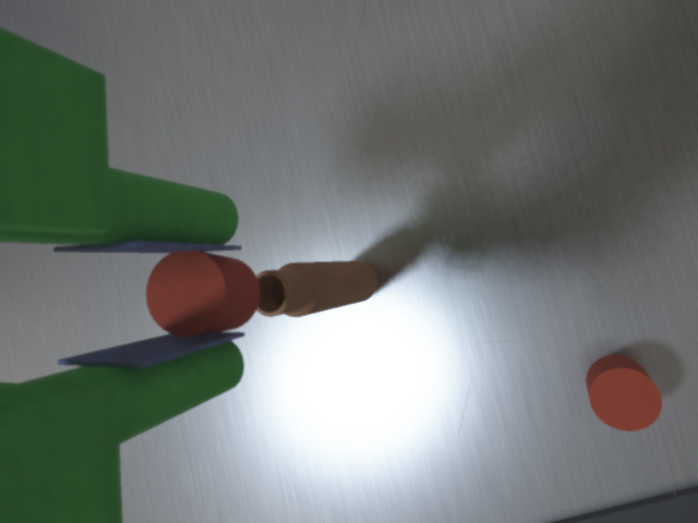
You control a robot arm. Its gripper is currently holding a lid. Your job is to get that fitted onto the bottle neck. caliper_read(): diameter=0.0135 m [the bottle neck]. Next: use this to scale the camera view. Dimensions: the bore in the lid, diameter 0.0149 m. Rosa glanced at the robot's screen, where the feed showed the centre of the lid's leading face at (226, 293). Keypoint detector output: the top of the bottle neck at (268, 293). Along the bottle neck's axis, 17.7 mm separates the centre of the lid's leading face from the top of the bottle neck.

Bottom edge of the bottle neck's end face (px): (271, 316)
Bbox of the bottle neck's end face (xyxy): [249, 270, 288, 316]
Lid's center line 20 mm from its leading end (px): (185, 292)
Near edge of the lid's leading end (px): (260, 289)
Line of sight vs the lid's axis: 25°
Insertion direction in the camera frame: [0.42, -0.01, 0.91]
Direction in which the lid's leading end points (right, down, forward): [0.21, 0.08, 0.98]
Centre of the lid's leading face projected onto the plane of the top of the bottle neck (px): (264, 289)

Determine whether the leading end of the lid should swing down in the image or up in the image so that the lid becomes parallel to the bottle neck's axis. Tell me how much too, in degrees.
Up, 4°

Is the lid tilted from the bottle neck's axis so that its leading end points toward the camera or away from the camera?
Away

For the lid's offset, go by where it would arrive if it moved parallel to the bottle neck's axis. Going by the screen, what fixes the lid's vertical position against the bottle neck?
Bring it lower

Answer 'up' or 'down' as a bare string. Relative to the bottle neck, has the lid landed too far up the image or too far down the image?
up
